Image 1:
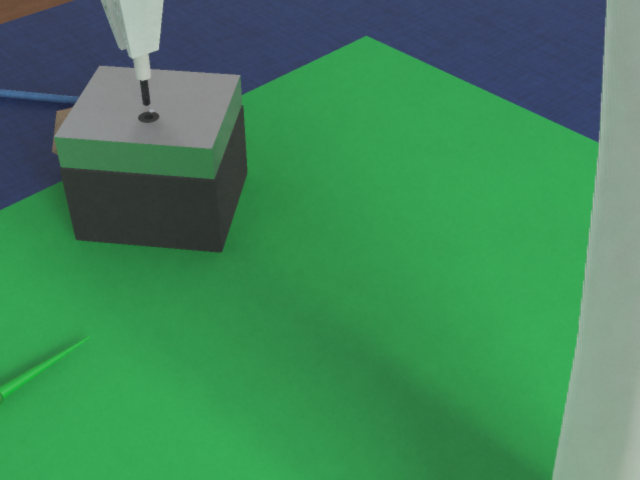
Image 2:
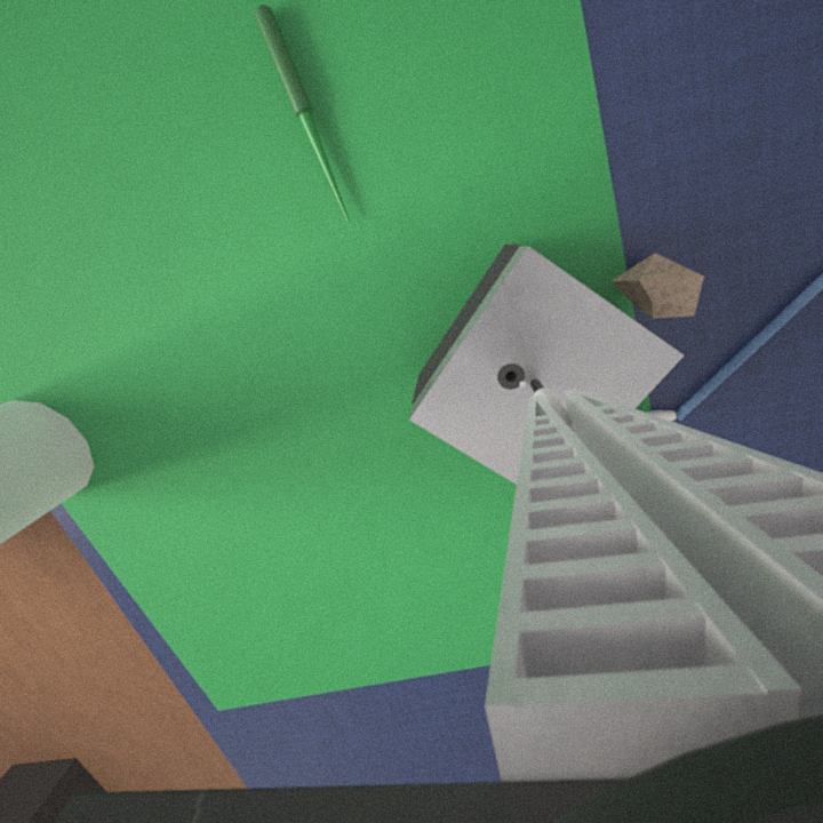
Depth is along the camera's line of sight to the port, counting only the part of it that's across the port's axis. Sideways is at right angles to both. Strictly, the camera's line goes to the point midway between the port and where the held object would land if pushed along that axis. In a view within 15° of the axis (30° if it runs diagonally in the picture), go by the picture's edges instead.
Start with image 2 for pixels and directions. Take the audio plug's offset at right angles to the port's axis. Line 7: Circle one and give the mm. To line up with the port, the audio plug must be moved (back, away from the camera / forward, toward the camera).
Forward, toward the camera, 5.5 mm
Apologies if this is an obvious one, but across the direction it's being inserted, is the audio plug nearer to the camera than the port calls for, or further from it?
further
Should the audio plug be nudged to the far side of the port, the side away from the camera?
No
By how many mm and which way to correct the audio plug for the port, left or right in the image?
5.8 mm left
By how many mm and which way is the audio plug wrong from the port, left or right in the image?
5.8 mm right
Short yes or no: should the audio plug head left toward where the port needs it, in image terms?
Yes
